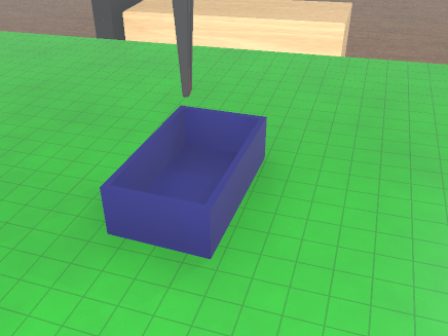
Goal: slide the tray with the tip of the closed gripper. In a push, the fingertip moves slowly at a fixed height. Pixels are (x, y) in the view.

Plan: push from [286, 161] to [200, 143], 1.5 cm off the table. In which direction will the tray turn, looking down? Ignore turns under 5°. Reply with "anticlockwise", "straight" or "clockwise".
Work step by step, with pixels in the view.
In the view, it goes mostly left.
The center of mass is at [193, 176].
The push's line passes above the center of mass.
Pushing left, above the center of mass, turns it counterclockwise.
Answer: anticlockwise
